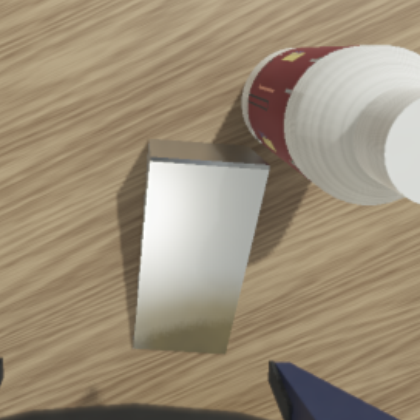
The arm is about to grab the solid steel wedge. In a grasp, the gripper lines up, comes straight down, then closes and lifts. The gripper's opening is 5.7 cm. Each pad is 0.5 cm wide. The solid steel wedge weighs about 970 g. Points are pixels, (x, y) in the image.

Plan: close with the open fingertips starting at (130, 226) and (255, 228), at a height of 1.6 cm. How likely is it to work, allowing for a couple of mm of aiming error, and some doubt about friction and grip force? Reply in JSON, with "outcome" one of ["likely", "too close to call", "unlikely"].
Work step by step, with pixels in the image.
Way in: clear.
The fingers overlap it by 1.7 cm from their tips.
Width at the pads: 4.6 cm
Once gripped, the pads press on it head-on.
Weight: about 970 g
Center of mass: (194, 228), 0.1 cm horizontally from the middle of where it's gripped
The pads can hold that.
Answer: {"outcome": "likely"}
